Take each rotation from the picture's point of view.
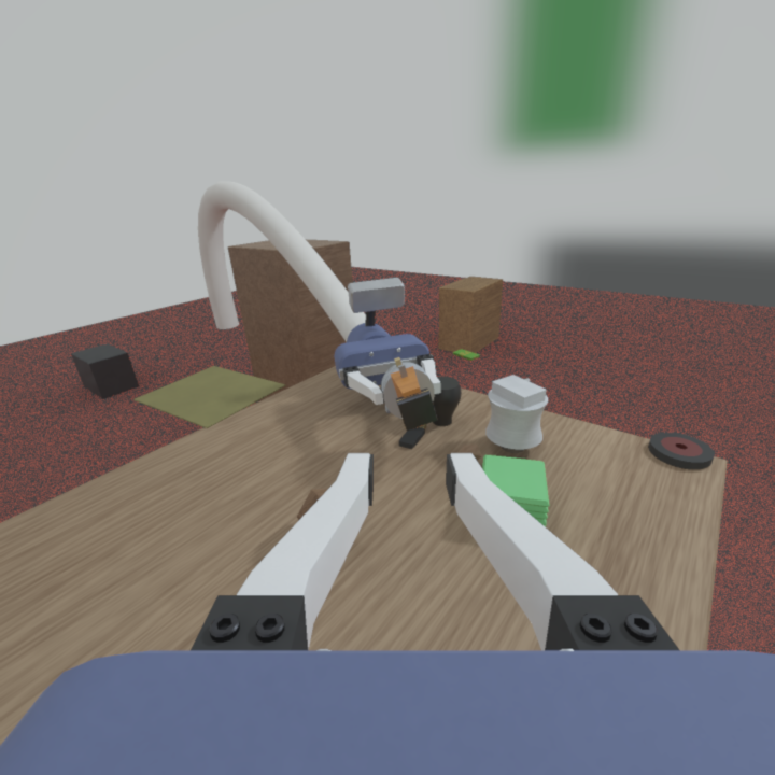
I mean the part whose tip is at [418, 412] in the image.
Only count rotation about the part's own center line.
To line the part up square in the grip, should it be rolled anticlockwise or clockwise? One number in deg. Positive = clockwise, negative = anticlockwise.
12.7

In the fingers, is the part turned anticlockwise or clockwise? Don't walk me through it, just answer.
anticlockwise
